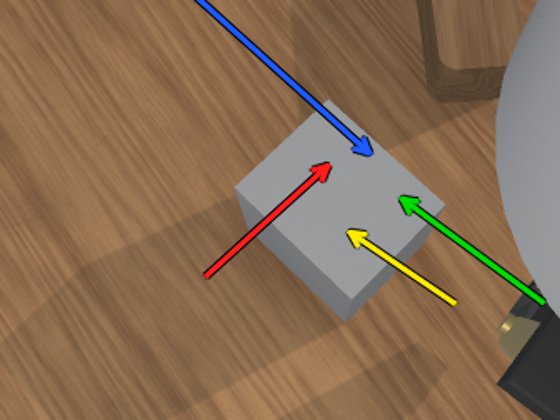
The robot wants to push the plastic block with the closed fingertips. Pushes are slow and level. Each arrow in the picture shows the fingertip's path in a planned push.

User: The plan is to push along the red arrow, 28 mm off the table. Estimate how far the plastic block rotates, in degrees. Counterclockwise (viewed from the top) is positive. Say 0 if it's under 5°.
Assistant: -39
